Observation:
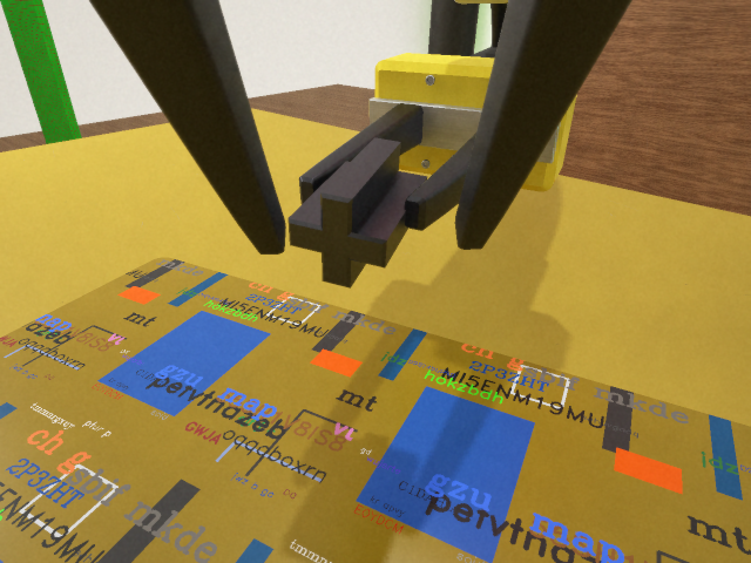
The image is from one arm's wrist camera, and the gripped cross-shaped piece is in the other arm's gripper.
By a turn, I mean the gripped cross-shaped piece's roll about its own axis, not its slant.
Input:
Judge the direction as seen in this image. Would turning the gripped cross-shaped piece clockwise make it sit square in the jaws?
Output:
no
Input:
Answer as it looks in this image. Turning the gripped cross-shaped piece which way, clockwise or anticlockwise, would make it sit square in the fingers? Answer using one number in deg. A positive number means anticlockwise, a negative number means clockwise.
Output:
4.8
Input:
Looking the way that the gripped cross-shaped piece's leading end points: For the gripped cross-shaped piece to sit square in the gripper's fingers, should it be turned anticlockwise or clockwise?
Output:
clockwise
